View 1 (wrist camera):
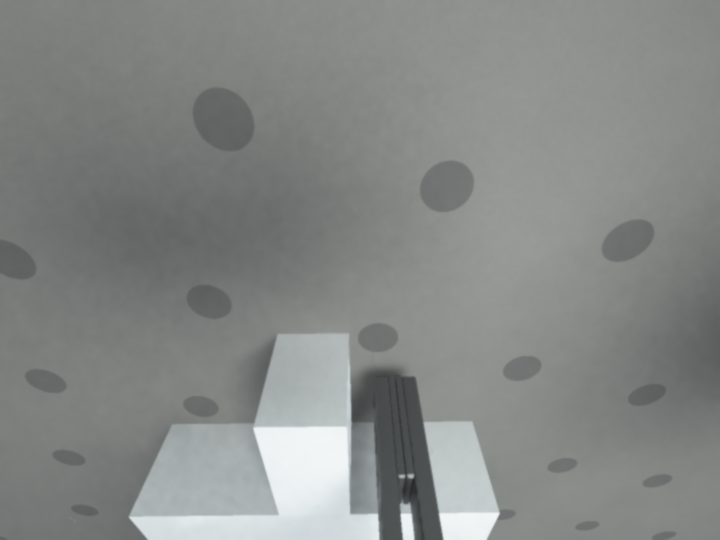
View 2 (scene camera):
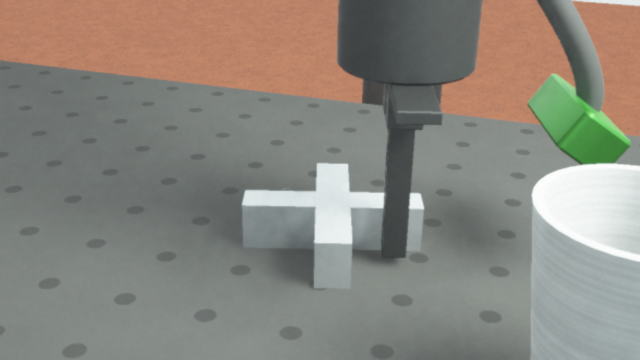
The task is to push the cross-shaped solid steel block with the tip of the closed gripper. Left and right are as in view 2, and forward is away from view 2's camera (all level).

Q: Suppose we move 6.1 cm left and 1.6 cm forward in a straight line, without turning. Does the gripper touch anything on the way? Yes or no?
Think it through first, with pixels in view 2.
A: Path of the gripper's tip: [393, 253] to [284, 237]
Height above the table: 0.5 cm to 0.5 cm
After 1.9 cm, a finger hits the cross-shaped solid steel block at [350, 218].
Answer: Yes
